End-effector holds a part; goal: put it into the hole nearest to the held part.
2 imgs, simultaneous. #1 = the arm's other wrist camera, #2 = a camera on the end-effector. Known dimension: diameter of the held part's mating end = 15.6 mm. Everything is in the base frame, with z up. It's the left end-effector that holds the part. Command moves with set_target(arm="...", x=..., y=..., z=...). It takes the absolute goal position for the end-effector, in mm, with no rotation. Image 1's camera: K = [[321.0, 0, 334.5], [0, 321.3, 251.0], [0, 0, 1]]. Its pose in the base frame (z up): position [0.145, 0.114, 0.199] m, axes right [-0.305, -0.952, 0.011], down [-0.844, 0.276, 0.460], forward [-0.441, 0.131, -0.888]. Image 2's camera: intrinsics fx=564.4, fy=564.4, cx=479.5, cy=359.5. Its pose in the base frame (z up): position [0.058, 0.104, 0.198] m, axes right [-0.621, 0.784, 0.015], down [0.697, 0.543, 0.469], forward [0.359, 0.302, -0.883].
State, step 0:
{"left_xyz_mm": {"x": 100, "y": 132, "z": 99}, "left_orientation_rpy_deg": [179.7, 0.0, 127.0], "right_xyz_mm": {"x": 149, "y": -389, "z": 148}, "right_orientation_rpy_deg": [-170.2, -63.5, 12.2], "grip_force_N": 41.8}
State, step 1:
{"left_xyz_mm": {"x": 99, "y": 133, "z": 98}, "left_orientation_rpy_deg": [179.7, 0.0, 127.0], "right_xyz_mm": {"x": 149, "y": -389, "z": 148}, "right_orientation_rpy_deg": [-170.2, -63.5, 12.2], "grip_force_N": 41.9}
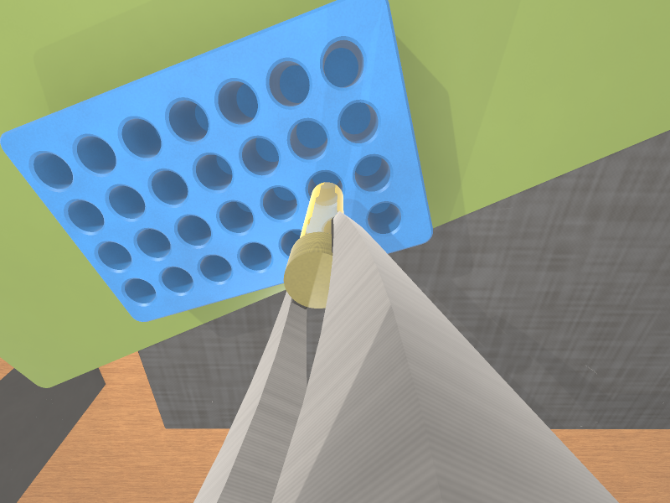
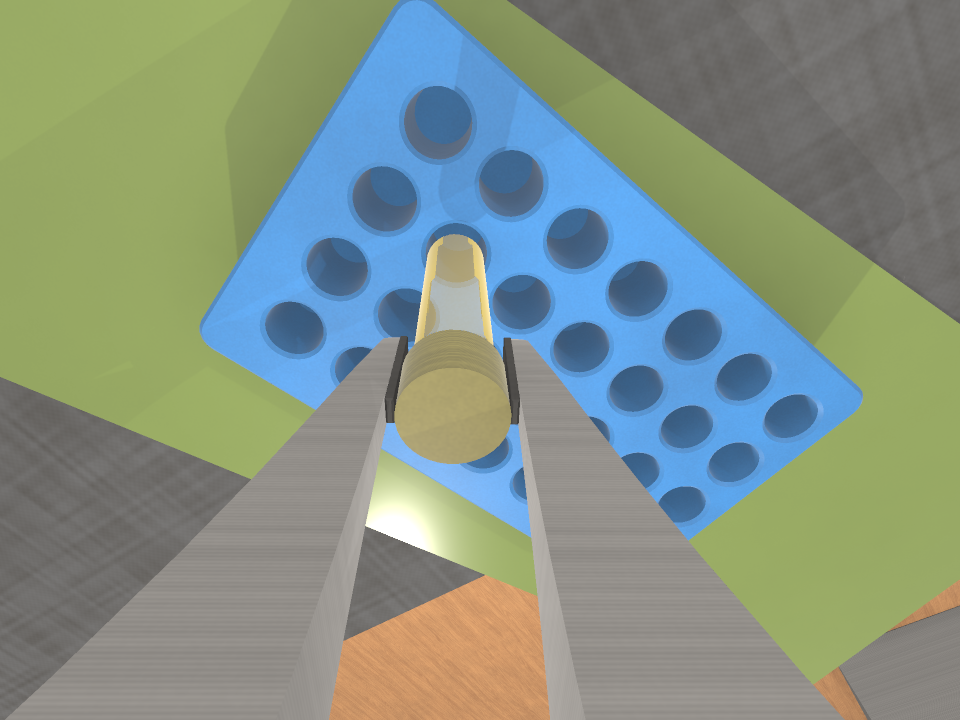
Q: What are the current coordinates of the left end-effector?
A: {"x": 99, "y": 133, "z": 98}

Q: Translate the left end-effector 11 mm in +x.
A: set_target(arm="left", x=110, y=133, z=98)

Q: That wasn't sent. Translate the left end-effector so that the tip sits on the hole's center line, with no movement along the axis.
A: set_target(arm="left", x=100, y=134, z=98)

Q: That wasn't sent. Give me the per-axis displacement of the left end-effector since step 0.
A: {"x": -1, "y": 1, "z": -1}
